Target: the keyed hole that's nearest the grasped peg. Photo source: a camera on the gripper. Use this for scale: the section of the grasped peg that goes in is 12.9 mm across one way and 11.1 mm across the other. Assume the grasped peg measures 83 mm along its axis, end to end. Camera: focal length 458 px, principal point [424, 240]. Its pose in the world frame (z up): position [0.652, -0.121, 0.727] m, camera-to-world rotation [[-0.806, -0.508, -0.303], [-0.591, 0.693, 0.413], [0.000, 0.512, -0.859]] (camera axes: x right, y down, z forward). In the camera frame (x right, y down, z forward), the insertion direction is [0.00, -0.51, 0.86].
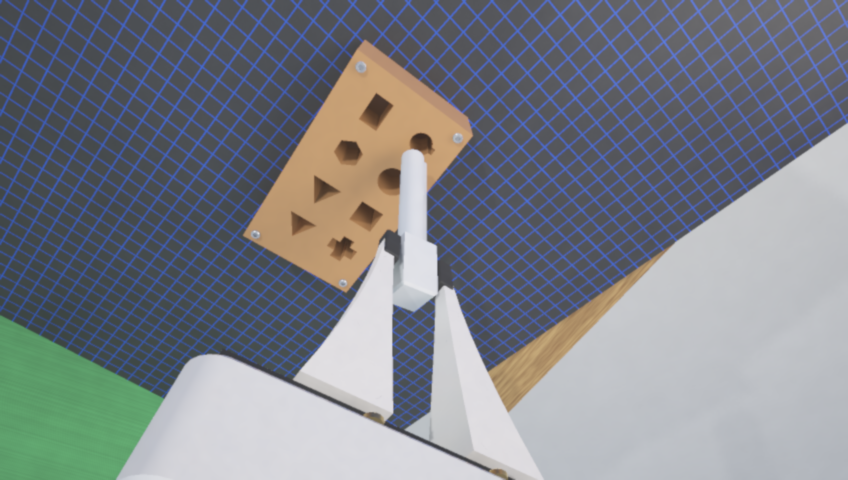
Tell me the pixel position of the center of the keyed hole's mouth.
[421, 144]
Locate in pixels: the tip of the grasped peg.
[412, 158]
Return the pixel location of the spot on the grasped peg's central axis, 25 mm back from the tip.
[411, 193]
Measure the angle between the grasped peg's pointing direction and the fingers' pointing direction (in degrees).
19 degrees
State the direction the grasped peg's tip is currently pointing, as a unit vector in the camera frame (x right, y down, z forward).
[0.00, -0.76, 0.65]
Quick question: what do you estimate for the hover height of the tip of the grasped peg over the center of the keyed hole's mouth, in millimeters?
8 mm
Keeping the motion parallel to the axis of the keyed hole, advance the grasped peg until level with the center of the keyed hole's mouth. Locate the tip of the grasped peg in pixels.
[413, 152]
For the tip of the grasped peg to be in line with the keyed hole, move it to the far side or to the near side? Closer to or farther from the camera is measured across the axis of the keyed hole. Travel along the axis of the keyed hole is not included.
near side
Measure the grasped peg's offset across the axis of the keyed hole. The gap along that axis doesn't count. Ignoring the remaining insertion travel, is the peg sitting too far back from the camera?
Yes.
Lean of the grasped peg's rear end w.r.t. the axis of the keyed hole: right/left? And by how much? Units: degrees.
right, 1 degree
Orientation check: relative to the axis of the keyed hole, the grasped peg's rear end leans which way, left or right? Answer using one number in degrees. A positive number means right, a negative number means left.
1
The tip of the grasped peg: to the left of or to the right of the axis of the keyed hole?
left
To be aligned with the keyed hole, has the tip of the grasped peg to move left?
no
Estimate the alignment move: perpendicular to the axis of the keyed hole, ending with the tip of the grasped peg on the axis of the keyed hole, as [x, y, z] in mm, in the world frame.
[-0.7, -6.1, 0.0]
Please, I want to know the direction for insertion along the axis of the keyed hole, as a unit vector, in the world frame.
[0.00, 0.00, -1.00]
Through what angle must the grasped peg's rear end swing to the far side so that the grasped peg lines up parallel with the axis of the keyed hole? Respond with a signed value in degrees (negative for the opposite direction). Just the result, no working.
-19
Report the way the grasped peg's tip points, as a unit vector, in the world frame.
[0.19, -0.26, -0.95]
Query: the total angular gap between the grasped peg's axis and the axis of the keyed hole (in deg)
19 degrees
